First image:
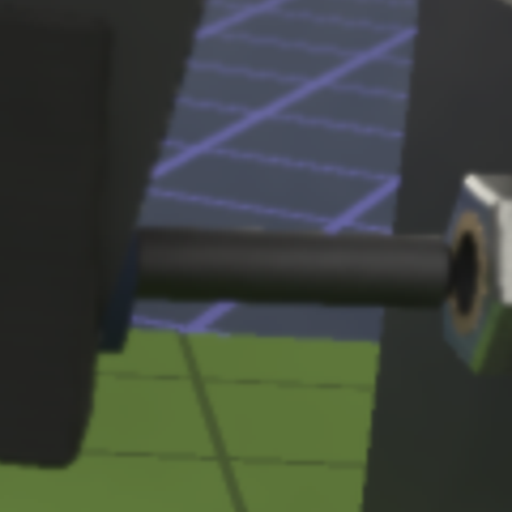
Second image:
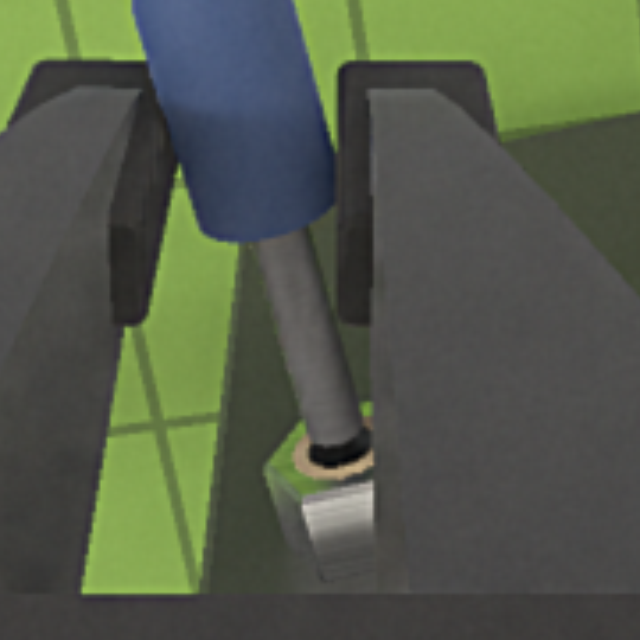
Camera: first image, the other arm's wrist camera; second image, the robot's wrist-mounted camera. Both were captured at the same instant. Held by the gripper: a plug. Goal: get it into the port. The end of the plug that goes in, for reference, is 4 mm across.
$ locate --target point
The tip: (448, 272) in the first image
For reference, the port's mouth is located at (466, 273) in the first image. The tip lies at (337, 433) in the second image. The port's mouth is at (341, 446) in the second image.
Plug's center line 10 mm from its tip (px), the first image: (267, 267)
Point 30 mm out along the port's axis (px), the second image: (227, 49)
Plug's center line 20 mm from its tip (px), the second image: (262, 175)
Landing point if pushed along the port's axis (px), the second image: (341, 446)
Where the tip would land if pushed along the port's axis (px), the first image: (466, 273)
